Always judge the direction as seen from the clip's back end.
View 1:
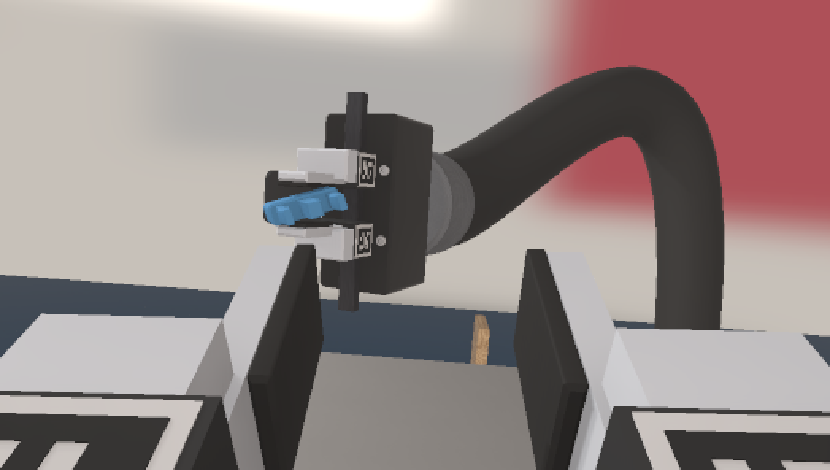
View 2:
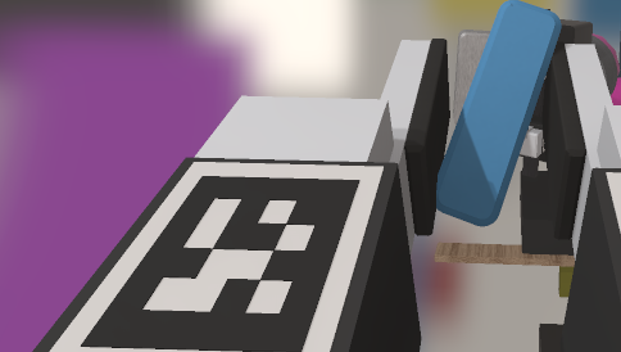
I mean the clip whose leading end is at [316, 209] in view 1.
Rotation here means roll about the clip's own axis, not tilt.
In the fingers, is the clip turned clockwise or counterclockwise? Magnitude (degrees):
clockwise, 18°
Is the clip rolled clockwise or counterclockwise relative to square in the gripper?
clockwise
